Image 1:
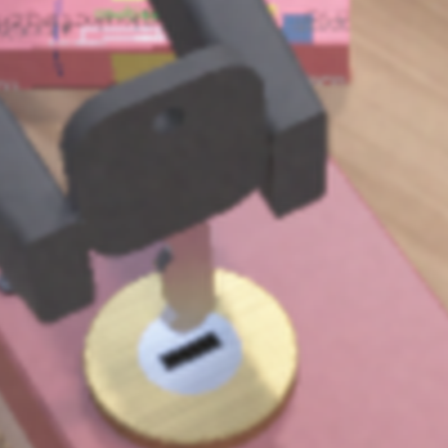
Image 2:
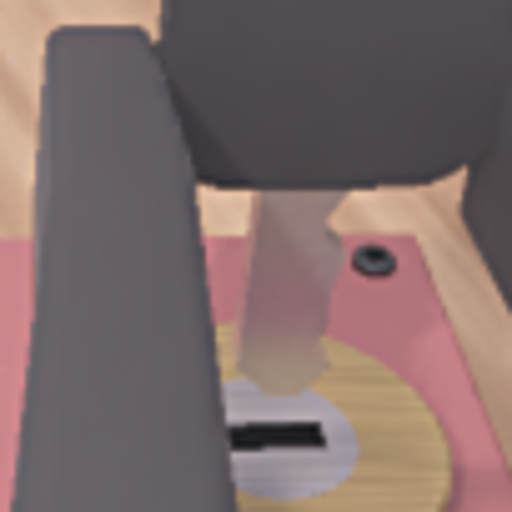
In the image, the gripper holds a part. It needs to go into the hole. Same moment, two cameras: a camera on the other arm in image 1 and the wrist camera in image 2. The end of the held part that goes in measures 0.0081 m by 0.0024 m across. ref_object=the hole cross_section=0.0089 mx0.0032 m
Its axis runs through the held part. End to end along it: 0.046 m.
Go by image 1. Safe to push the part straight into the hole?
Yes. It's lined up and straight, so slide it straight in.
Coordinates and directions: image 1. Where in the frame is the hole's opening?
(190, 351)
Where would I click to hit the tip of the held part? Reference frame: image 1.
(187, 325)
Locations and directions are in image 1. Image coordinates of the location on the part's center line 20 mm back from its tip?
(176, 229)
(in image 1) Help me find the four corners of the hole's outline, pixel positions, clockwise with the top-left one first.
(156, 356), (213, 329), (224, 346), (167, 373)
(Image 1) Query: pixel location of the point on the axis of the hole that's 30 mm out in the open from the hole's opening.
(173, 208)
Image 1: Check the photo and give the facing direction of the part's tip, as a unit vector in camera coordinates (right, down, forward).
[-0.05, 0.46, 0.88]
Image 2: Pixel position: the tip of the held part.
(279, 385)
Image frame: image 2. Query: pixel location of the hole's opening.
(270, 436)
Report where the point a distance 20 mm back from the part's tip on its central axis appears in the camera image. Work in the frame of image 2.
(310, 190)
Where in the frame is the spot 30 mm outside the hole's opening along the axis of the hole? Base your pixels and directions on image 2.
(318, 146)
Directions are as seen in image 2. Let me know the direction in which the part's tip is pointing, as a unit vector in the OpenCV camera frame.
[0.02, 0.83, 0.55]
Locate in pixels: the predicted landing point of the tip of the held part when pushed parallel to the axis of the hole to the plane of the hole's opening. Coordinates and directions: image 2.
(270, 437)
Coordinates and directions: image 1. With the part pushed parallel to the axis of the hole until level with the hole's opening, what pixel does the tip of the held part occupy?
(190, 351)
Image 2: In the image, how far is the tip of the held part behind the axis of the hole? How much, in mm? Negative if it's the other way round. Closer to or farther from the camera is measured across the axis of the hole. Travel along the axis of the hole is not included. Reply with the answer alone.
-0.1
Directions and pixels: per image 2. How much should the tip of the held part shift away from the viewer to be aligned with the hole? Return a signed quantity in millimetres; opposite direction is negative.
0.1
